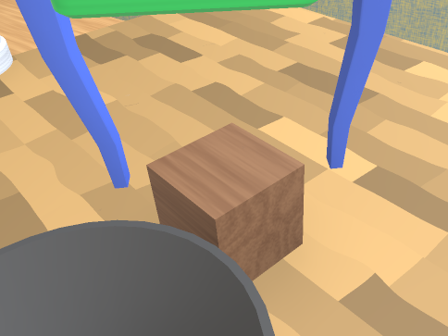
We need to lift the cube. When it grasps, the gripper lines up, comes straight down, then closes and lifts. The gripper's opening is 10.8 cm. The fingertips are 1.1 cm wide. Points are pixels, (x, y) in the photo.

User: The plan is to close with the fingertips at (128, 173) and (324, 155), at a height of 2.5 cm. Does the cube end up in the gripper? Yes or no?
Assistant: No
